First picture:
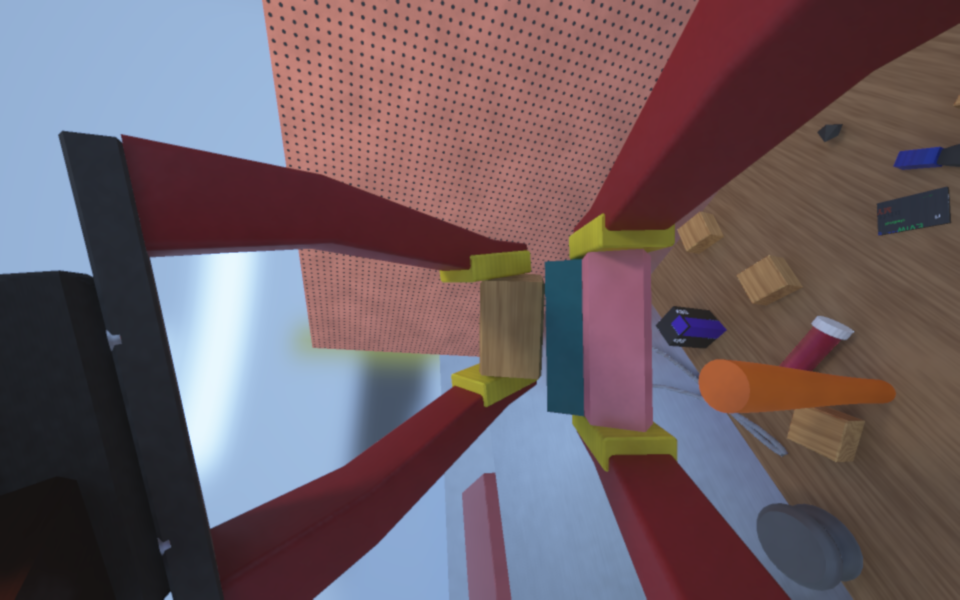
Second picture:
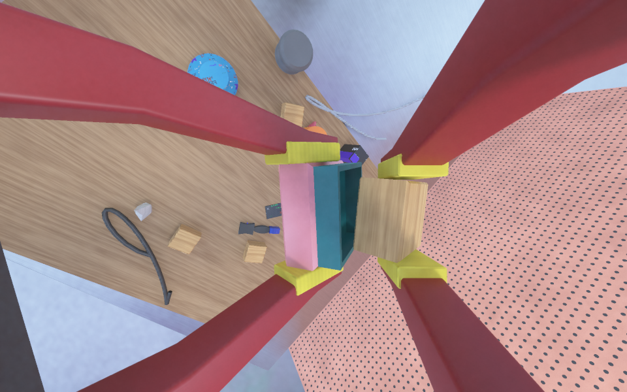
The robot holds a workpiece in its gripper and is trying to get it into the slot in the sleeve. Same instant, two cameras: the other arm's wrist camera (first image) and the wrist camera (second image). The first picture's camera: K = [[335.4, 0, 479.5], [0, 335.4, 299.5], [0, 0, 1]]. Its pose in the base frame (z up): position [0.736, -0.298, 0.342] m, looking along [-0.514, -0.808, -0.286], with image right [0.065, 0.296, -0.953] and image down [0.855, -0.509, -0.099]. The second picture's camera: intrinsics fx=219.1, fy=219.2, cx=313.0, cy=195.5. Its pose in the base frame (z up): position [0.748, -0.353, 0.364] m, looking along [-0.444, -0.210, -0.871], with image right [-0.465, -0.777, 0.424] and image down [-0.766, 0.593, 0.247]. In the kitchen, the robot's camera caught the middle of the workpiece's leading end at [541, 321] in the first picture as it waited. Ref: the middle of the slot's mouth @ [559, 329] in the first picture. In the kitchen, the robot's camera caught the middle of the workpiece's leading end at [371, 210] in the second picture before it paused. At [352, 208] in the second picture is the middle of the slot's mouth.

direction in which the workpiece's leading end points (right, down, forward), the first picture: [0.99, 0.03, -0.15]
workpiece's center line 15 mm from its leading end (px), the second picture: [402, 216]
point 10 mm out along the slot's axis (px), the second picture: [374, 209]
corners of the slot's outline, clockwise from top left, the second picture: [339, 171], [361, 166], [361, 233], [342, 262]
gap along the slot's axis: 7.4 mm
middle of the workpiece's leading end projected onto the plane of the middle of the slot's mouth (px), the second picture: [355, 210]
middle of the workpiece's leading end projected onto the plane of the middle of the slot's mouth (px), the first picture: [562, 321]
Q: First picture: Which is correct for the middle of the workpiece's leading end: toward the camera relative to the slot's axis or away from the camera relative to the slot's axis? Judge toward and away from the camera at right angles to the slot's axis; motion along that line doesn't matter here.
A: away
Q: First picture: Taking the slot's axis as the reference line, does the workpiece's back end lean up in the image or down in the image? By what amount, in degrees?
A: 1° up
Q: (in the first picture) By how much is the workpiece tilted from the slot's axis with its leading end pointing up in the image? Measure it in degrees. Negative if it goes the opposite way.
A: -1
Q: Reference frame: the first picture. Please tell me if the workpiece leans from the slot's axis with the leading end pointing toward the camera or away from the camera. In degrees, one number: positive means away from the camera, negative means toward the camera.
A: 15
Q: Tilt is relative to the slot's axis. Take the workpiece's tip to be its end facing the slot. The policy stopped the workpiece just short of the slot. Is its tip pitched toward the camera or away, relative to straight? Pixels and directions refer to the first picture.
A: Its tip is pitched away from the camera.
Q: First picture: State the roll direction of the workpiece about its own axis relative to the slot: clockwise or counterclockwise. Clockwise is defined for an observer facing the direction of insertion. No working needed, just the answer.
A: clockwise
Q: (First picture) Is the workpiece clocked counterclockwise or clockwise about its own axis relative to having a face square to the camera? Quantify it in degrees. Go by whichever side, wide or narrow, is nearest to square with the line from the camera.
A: 12° clockwise
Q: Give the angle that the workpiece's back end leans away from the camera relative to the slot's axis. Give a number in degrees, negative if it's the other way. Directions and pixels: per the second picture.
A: -14
